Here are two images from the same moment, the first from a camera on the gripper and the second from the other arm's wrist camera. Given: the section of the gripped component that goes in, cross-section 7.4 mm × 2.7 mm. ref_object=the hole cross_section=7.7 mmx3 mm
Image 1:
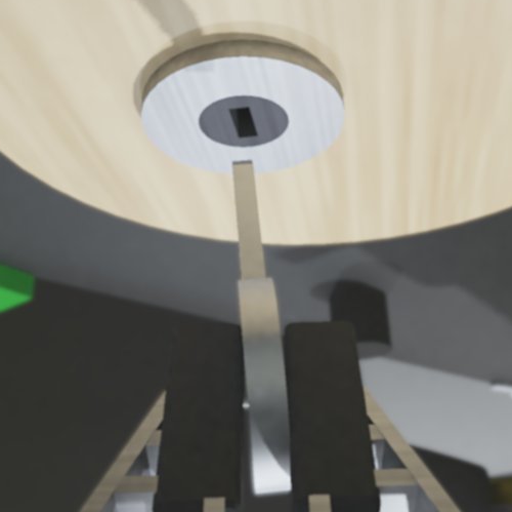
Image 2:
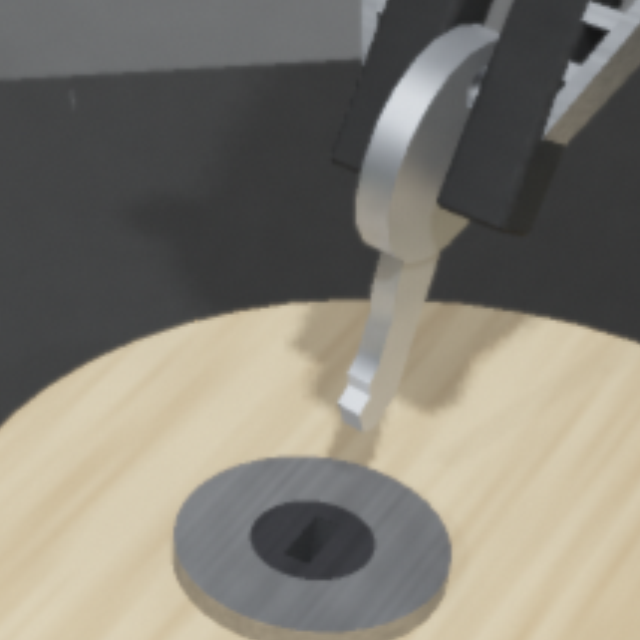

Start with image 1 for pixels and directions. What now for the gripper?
Swing the gripped component's rear end 3 degrees left and 10 degrees to the far side, pivoting on its leading end. Turn it 9 degrees counterclockwise, as seen from its rear end. Move the gripped component 6.7 mm to the far side. Then slide it straight in.
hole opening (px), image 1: (243, 122)
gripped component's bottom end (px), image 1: (242, 165)
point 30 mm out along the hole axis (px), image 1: (248, 315)
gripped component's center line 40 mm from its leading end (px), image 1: (271, 461)
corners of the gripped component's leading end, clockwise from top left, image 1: (231, 161), (252, 159), (252, 170), (232, 171)
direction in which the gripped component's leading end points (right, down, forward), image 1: [-0.10, -0.81, 0.57]
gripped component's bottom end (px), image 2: (358, 424)
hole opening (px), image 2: (312, 539)
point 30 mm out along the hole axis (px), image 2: (342, 298)
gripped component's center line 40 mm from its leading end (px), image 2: (468, 58)
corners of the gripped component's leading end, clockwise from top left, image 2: (342, 421), (354, 415), (374, 426), (363, 433)
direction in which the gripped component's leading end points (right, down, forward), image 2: [-0.19, 0.77, 0.61]
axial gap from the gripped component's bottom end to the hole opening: 11.4 mm
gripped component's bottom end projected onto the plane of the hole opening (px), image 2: (347, 509)
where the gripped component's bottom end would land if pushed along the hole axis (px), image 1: (240, 95)
